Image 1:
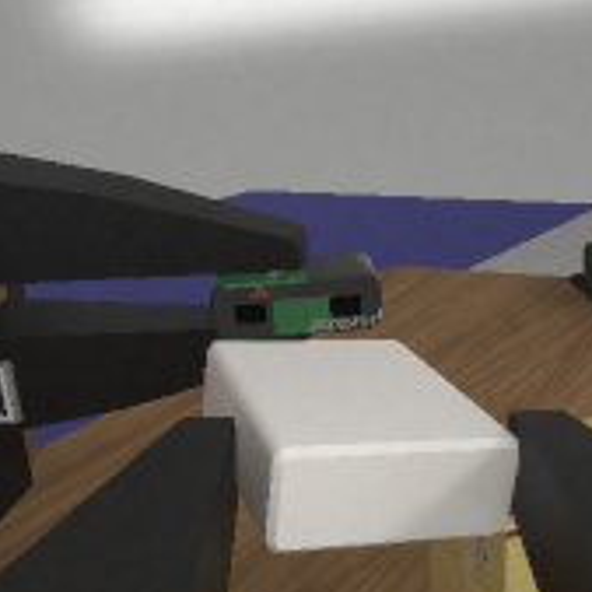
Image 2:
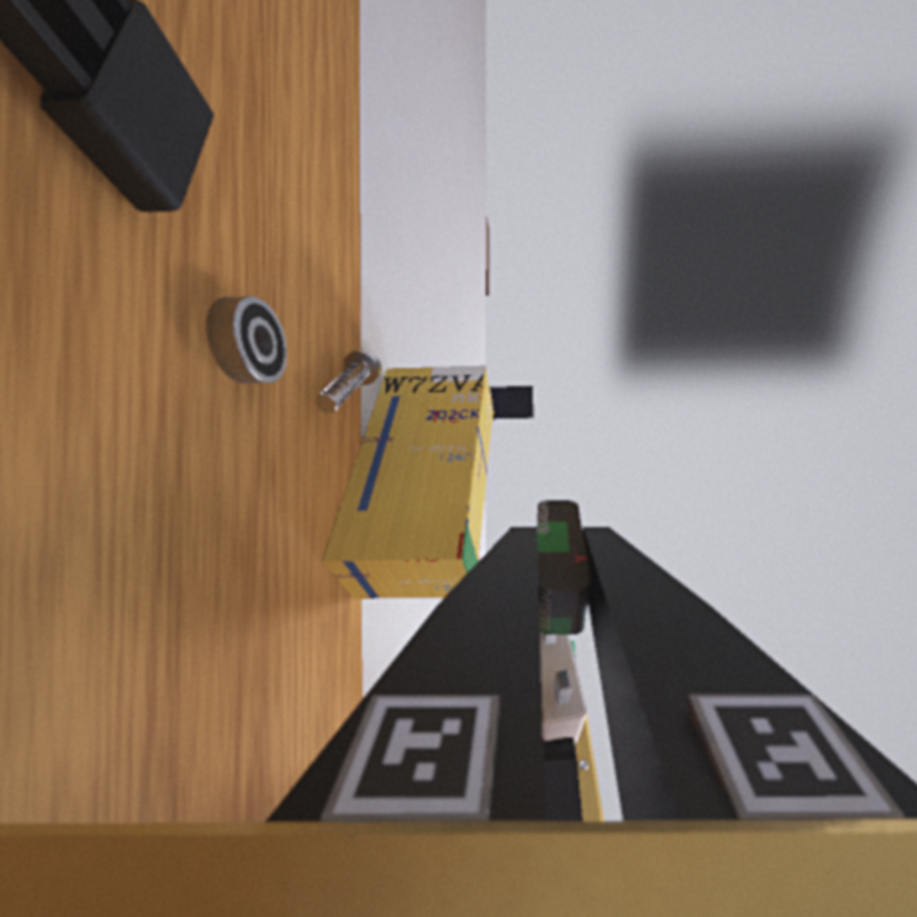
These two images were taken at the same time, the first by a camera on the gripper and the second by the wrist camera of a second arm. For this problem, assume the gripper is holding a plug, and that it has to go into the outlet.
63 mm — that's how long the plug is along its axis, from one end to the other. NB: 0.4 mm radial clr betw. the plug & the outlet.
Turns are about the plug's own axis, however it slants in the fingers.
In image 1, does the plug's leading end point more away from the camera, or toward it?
away

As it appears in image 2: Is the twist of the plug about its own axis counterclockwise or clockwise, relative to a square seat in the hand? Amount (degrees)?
7 deg counterclockwise
